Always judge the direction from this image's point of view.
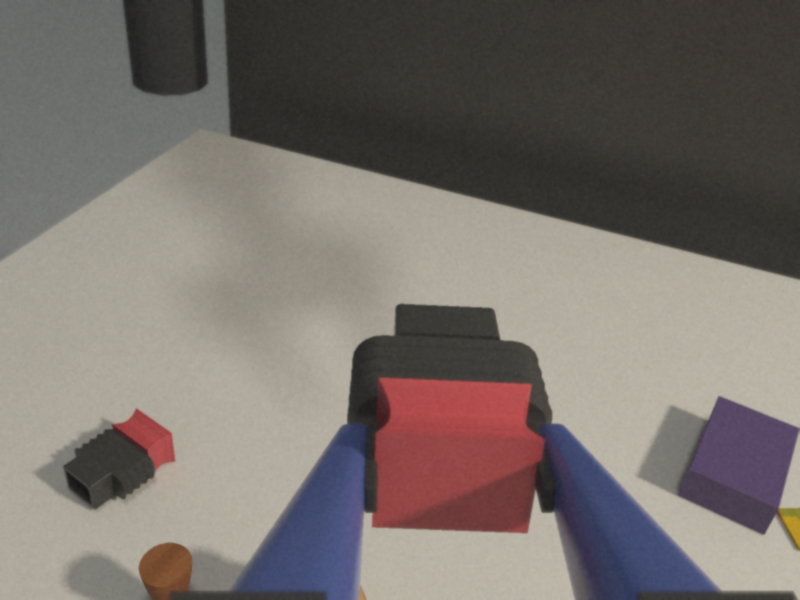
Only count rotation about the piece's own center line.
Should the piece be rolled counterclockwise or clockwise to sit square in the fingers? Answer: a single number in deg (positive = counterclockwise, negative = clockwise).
3.0
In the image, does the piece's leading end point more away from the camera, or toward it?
away
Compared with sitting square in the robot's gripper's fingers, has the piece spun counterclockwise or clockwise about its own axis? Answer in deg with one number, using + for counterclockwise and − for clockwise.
-3.0
